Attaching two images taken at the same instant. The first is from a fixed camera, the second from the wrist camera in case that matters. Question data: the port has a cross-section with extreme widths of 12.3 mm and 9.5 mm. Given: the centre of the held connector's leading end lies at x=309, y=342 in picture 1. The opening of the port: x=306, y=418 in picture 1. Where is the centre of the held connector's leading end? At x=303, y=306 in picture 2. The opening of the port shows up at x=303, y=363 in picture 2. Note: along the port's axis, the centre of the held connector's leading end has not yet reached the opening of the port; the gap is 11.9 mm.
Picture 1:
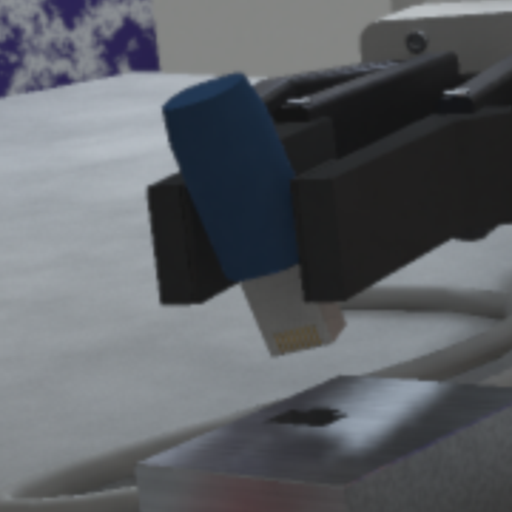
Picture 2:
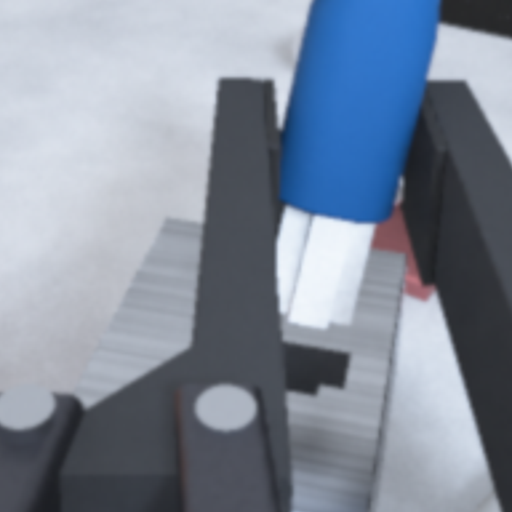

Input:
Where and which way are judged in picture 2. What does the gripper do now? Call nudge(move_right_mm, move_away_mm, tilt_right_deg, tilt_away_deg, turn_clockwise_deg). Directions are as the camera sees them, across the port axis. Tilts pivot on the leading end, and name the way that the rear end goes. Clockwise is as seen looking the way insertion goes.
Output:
nudge(0.5, 3.0, -10, -13, 14)
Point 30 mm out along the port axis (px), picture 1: x=285, y=236
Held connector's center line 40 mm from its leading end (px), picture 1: x=215, y=121
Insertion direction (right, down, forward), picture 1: [0.12, 0.99, 0.11]
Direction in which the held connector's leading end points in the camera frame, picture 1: [0.38, 0.90, 0.21]
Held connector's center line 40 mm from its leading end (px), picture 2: x=374, y=15
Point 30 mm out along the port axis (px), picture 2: x=313, y=176
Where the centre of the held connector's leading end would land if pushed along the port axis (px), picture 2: x=299, y=378
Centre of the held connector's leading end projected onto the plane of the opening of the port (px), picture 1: x=317, y=413
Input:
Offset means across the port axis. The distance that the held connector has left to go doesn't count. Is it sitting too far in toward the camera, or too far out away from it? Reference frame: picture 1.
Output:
Too far out away from it
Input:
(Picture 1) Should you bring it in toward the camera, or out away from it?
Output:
In toward the camera
